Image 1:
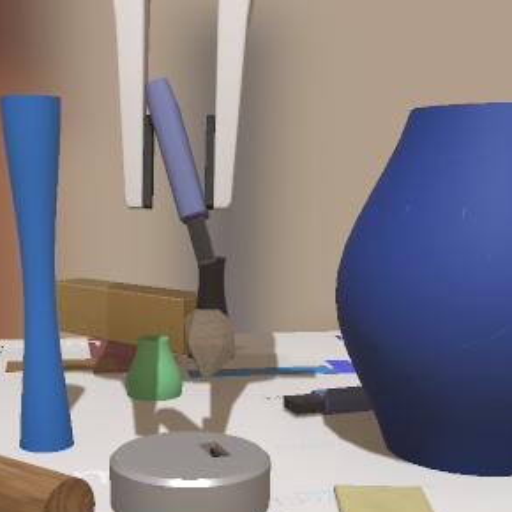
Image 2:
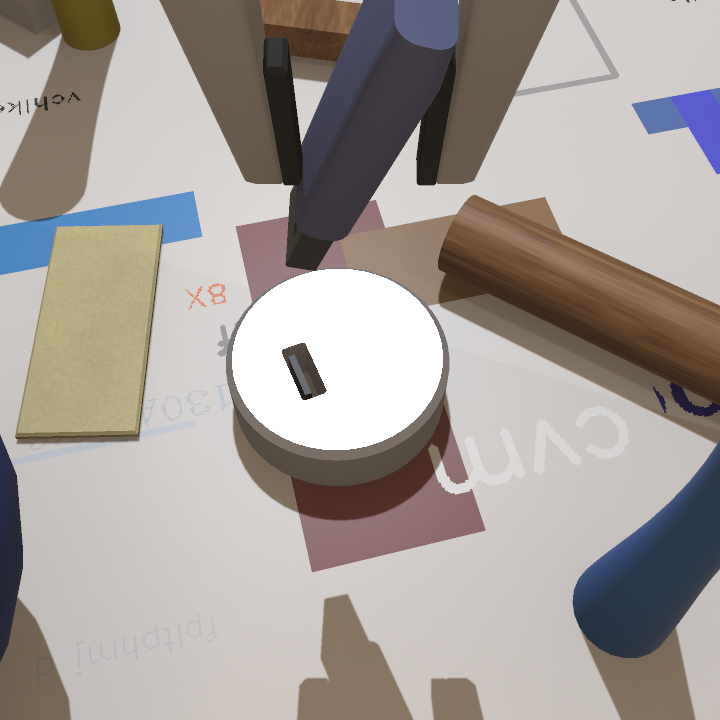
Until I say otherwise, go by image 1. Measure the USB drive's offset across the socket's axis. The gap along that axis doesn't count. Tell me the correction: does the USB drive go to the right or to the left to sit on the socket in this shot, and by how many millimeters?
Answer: To the right, 2.5 millimeters
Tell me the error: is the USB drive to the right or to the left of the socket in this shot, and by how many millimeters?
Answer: To the left, 2.5 millimeters
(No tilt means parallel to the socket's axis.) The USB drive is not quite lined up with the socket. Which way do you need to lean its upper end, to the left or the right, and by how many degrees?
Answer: To the right, 16°
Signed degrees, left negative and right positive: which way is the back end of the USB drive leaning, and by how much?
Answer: -16°
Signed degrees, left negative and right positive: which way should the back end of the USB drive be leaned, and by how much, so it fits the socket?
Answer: +16°
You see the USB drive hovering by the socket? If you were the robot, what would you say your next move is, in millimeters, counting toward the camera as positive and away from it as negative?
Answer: +7.2 mm
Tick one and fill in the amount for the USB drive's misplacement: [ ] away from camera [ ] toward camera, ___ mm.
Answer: Away from camera, 7.2 mm
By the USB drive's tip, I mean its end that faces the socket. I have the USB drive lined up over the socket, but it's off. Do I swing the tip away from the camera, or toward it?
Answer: Away from the camera.
